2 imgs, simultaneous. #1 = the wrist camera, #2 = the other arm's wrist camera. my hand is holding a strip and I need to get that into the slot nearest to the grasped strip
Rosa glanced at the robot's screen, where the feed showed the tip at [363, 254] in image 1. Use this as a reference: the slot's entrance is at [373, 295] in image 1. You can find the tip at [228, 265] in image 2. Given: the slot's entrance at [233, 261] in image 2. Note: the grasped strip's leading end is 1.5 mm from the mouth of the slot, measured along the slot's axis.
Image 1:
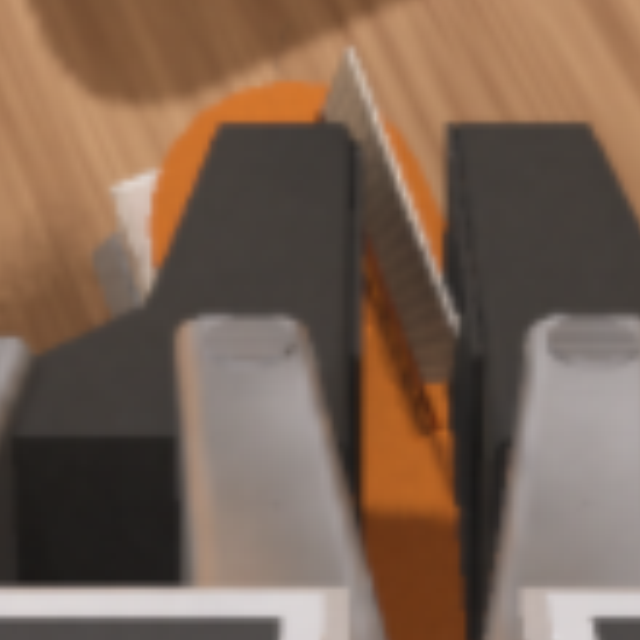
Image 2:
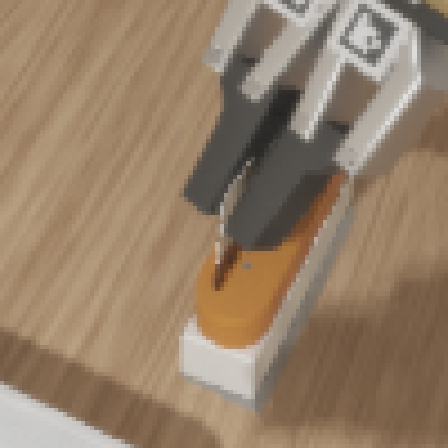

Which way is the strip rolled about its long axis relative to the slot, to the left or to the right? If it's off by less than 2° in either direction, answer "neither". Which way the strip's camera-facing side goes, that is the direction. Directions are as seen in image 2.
neither
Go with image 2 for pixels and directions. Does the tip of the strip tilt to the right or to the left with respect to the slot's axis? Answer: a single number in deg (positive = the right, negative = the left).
-5.2
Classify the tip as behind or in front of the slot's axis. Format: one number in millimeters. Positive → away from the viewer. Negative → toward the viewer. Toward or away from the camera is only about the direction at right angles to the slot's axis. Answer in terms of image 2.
-2.7
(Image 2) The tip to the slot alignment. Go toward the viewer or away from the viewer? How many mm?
Away, 2.7 mm
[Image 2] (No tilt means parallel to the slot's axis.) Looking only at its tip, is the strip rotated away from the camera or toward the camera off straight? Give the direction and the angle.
Toward the camera, 5.7°
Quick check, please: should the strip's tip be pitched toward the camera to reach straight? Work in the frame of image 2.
No
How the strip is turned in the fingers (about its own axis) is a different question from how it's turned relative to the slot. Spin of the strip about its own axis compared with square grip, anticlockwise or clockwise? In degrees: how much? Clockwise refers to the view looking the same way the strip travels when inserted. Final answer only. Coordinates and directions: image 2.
Anticlockwise, 21.2°
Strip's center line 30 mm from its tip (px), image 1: [404, 214]
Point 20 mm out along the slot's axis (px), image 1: [398, 237]
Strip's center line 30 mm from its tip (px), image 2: [239, 186]
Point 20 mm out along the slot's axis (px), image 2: [233, 215]
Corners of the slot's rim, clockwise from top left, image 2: [245, 233], [251, 236], [220, 290], [214, 288]
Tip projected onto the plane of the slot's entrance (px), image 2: [228, 268]
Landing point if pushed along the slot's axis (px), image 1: [361, 258]
